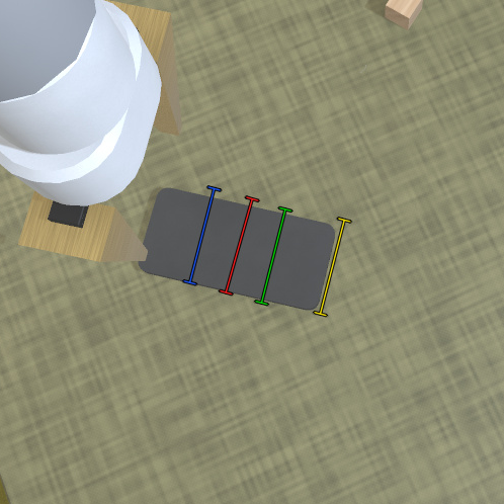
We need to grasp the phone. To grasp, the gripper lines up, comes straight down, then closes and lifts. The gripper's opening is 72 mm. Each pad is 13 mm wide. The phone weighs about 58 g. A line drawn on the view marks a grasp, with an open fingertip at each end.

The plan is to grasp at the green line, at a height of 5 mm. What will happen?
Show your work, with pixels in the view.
Open fingertips: (261, 302) and (285, 209)
Way in: clear.
The fingers overlap it by 3 mm from their tips.
Width at the pads: 64 mm
Once gripped, the pads press on it head-on.
Weight: about 58 g
Center of mass: (237, 248), 27 mm horizontally from the middle of where it's gripped
The pads can hold that.
Answer: It's held firmly, and lifts cleanly.
